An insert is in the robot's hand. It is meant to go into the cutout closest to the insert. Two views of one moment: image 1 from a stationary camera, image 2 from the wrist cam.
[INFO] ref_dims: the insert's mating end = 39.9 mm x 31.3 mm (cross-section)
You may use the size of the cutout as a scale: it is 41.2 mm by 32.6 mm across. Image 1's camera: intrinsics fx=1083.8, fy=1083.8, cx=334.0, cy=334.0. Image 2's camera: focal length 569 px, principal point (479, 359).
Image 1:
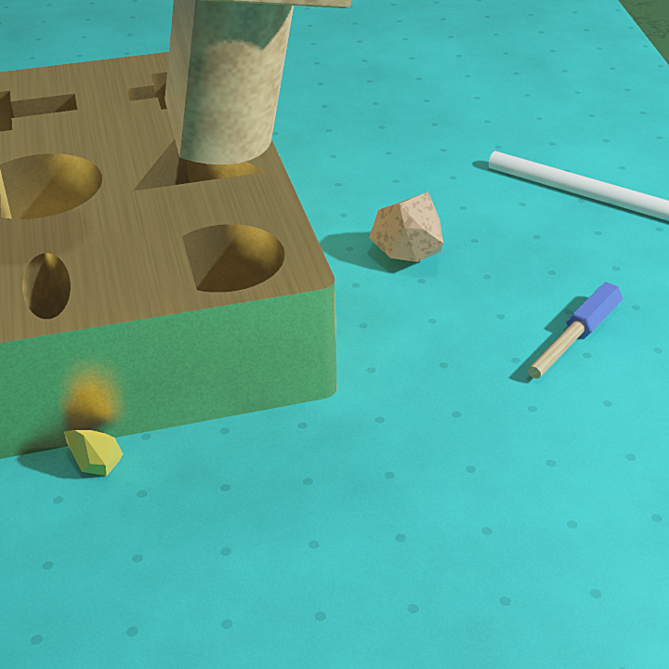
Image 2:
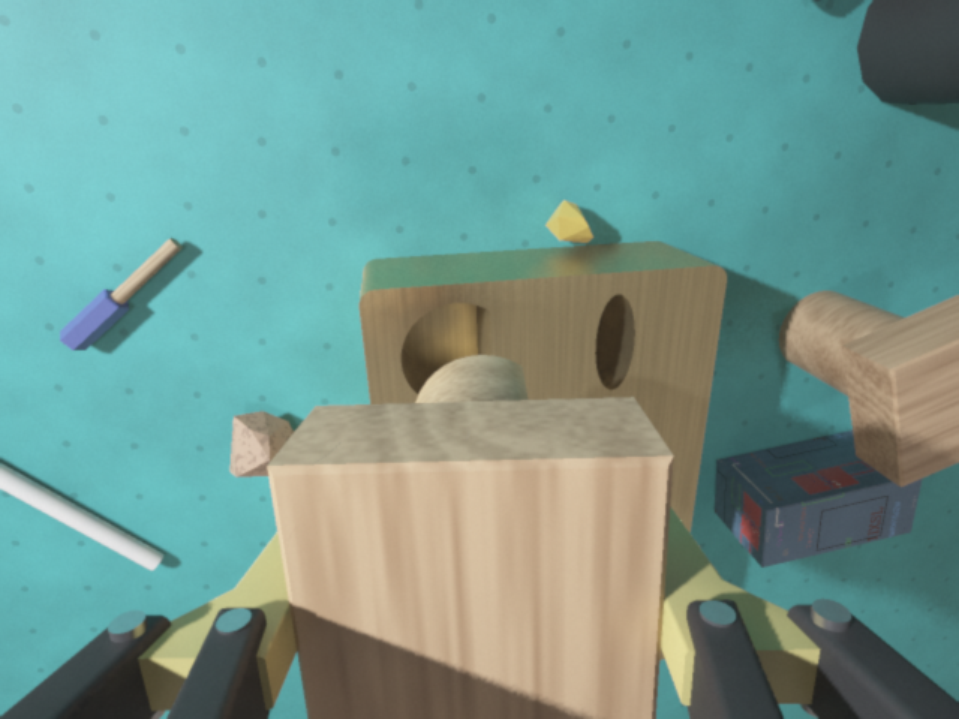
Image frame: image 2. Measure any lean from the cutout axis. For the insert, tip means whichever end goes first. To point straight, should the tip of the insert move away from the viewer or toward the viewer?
toward

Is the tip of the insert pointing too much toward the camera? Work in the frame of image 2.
No

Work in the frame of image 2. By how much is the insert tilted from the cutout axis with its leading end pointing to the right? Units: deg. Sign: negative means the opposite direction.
8

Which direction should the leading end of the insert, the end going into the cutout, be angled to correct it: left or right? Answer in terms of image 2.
left

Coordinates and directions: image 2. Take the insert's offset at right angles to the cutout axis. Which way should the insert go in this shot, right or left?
It should go left.

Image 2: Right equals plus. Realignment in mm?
-1.1 mm

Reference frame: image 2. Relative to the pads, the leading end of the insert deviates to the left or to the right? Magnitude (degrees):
0°
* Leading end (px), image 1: (208, 128)
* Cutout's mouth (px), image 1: (224, 256)
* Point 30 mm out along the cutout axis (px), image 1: (216, 179)
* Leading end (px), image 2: (483, 422)
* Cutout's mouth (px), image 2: (458, 357)
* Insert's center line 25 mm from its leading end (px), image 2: (481, 463)
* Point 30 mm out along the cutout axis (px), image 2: (470, 394)
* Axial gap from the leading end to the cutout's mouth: 48.5 mm
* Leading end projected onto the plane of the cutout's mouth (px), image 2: (461, 357)
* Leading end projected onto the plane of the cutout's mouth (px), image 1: (221, 257)
